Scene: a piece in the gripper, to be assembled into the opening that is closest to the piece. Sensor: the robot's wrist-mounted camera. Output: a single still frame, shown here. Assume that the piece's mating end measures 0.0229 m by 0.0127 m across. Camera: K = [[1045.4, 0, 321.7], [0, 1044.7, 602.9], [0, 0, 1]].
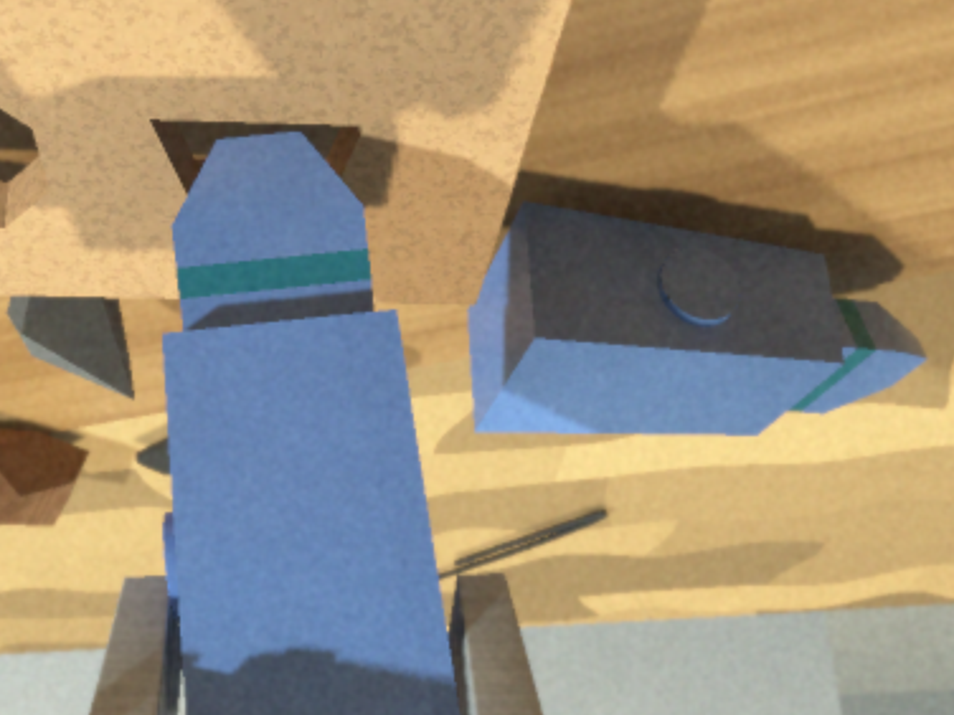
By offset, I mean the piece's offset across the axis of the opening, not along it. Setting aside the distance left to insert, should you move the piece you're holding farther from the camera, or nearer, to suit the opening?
Farther
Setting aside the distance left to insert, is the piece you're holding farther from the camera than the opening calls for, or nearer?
Nearer
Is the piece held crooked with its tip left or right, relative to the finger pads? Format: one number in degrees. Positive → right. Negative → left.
-6
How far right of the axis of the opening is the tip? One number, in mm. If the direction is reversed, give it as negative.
0.1
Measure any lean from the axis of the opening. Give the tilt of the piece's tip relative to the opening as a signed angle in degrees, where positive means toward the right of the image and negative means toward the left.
-7°
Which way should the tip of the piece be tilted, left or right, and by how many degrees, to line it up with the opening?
Right, 7 degrees
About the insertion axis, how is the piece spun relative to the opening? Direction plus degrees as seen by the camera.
CCW 2°
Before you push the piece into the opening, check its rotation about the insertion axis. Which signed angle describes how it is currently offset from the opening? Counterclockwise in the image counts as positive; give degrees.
+2°
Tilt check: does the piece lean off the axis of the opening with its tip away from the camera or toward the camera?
Toward
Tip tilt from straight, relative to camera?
20° toward the camera.
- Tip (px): [259, 144]
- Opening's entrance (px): [258, 167]
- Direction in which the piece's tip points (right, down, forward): [-0.11, -0.99, -0.04]
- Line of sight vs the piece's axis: 68°
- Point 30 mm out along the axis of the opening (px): [255, 370]
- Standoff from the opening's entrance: 1.5 mm
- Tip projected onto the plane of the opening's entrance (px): [259, 134]
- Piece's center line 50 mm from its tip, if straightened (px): [254, 516]
